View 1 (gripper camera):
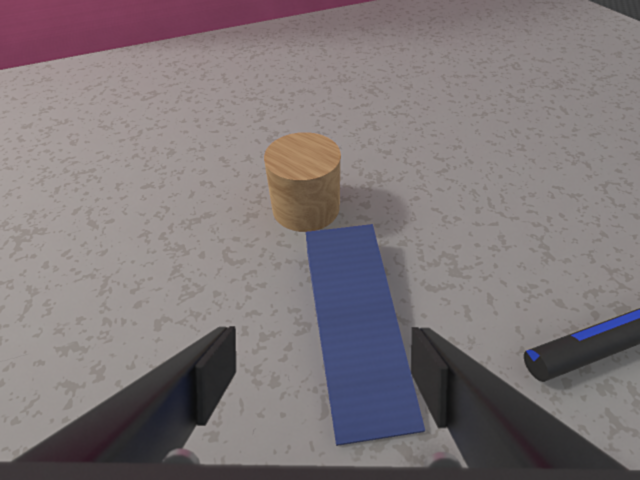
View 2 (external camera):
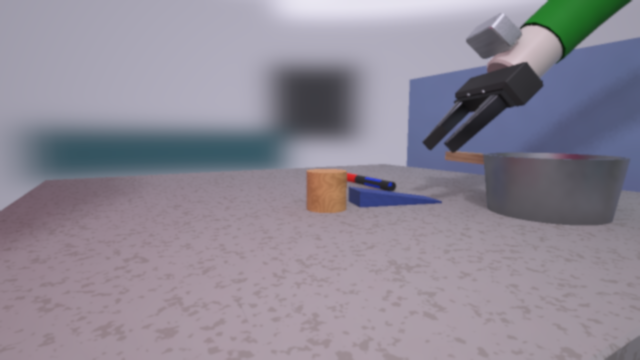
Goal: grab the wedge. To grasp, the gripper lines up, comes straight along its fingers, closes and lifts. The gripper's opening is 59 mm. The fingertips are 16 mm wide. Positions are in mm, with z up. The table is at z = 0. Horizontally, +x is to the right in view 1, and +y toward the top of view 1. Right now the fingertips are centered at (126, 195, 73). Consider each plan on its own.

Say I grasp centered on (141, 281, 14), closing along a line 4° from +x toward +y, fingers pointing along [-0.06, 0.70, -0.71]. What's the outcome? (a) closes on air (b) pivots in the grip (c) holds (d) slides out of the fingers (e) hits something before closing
c

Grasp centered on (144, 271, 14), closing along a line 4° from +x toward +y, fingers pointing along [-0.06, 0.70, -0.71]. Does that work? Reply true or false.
true

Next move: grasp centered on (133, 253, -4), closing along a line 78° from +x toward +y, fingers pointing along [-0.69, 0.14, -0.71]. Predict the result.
A finger hits the wedge on the way in.

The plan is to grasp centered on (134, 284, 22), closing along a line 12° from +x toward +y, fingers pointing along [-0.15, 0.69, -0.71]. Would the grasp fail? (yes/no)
no

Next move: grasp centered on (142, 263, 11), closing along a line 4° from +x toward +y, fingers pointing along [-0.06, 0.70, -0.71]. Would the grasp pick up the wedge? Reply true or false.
true

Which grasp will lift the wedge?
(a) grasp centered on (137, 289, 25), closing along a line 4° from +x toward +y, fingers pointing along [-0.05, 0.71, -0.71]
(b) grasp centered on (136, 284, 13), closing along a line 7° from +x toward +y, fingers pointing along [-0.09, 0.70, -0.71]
(b)

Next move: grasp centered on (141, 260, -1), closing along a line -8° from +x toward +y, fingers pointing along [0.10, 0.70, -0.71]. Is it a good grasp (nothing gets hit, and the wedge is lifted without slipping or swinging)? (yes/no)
no

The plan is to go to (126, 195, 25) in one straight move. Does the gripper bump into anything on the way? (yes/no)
yes

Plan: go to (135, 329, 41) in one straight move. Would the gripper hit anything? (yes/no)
yes

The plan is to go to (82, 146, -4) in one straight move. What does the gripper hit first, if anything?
The pan

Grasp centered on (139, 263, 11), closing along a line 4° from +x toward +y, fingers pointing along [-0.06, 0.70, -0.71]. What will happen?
It's held firmly, and lifts cleanly.
